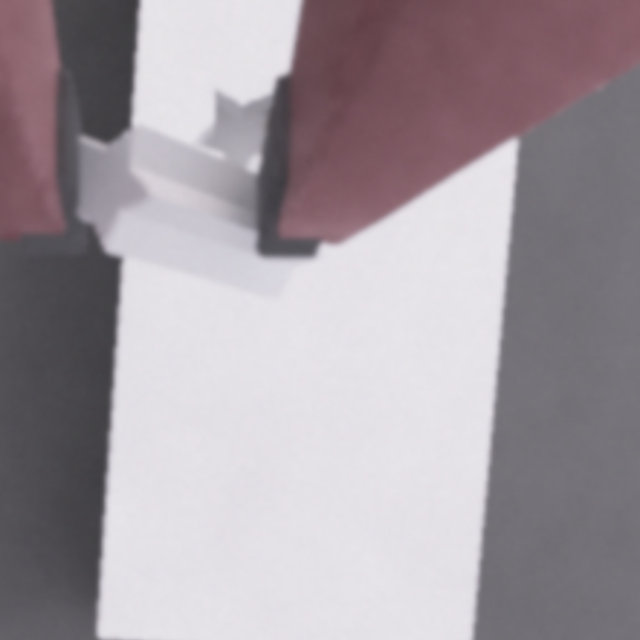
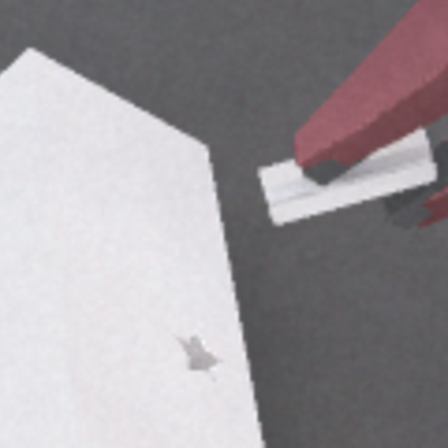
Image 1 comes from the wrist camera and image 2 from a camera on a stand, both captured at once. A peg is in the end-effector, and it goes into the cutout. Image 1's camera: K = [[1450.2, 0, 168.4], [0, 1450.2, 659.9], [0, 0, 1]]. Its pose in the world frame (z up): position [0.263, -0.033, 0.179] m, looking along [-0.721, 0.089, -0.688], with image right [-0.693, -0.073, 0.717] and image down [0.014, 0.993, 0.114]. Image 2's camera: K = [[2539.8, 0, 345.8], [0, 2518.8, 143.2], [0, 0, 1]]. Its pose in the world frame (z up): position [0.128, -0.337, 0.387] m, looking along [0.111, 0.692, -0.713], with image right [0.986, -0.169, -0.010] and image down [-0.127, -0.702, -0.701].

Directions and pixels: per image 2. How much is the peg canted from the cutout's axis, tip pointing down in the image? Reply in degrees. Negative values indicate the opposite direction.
-24

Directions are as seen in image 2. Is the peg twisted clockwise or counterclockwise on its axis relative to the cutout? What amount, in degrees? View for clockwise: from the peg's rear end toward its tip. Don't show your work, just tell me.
3° counterclockwise

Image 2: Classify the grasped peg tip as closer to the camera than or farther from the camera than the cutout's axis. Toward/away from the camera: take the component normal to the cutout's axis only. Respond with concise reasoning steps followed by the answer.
Image 2: tip at [265, 195], cutout at [200, 356]
Image 1: tip at [281, 245], cutout at [239, 131]
Let g be the gap along the axis, d the offset away from image 2's camera, and s the offset downward in image 2
s ≈ -13.3 mm
In image 2 it looks 24.4 mm out along the axis: 0.86 g + 0.51 d + 0.01 s = 24.4
In image 1 it looks -8.8 mm out along the axis: 0.26 g - 0.81 d + 0.53 s = -8.8
Solving: g = 22.9 mm, d = 9.5 mm
So: Farther

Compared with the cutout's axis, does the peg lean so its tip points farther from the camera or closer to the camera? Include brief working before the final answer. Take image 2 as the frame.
If it were straight, the peg would be seen about 63° from end-on
It's seen about 88° from end-on
Its rear end leans 88 - 63 = 25° farther from the camera, so its tip points closer to the camera
So: Closer

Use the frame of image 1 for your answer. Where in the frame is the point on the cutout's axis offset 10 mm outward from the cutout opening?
[245, 104]

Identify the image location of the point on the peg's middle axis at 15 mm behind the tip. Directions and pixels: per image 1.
[192, 213]

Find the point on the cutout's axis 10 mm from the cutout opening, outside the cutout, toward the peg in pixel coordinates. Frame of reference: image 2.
[242, 321]

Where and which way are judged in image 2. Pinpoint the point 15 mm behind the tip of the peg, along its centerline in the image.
[356, 170]

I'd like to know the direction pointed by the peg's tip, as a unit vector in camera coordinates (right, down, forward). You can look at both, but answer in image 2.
[-0.96, 0.27, 0.00]

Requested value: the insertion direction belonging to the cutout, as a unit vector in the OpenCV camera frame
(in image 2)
[-0.70, 0.58, 0.42]

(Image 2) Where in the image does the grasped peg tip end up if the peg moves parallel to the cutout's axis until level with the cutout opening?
[170, 274]

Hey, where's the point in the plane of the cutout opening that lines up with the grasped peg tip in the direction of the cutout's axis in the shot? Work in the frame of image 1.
[262, 286]
